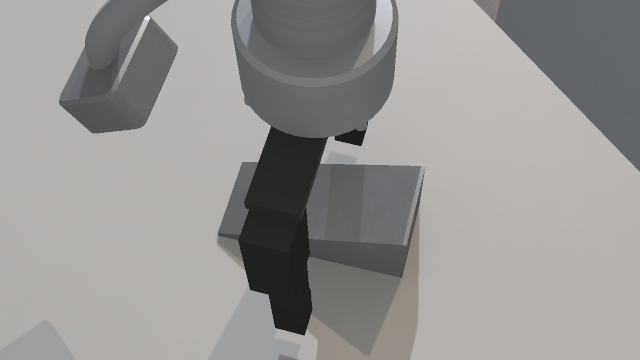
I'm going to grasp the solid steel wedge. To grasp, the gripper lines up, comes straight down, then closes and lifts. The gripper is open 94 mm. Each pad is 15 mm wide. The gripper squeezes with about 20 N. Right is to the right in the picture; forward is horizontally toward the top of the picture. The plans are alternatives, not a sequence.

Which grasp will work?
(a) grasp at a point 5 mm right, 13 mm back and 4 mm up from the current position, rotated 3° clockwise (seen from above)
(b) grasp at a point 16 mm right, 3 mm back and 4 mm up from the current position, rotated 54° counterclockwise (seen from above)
(a)

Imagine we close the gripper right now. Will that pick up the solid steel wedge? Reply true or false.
true

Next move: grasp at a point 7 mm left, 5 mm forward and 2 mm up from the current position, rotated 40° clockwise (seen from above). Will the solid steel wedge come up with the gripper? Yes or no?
No

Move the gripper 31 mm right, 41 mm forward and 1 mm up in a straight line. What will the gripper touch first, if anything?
The solid steel wedge

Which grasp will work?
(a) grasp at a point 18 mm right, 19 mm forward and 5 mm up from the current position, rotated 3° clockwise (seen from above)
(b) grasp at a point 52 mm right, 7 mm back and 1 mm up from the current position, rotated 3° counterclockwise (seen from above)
(a)

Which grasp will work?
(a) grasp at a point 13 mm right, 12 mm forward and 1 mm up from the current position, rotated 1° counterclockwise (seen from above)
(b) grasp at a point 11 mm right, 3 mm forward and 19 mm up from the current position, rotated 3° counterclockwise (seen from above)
(a)

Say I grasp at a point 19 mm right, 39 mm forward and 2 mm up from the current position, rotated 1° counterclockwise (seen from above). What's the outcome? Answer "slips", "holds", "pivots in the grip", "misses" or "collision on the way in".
collision on the way in

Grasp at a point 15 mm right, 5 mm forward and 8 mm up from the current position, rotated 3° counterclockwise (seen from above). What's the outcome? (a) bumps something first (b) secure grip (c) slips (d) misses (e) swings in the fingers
b

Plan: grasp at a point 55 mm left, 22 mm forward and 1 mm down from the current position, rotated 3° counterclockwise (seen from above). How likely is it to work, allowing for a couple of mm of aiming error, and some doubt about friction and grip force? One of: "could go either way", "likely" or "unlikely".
unlikely

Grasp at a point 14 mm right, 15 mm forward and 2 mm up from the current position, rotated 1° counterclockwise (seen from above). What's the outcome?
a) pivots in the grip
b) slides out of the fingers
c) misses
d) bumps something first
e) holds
e
